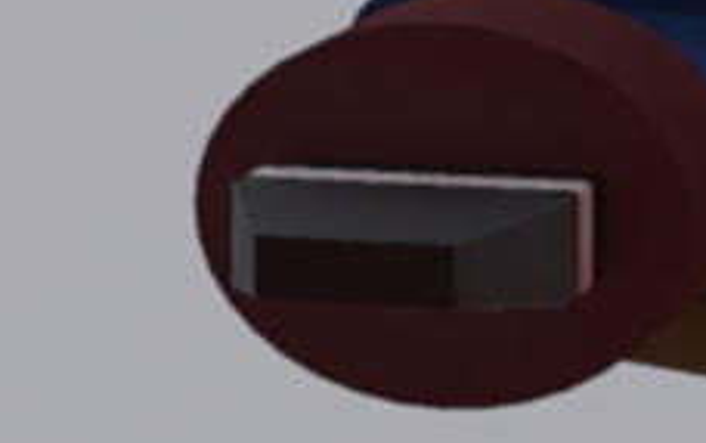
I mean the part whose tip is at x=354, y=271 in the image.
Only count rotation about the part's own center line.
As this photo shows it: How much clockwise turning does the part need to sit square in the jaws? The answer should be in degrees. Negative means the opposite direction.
+13.3
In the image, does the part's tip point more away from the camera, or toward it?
toward
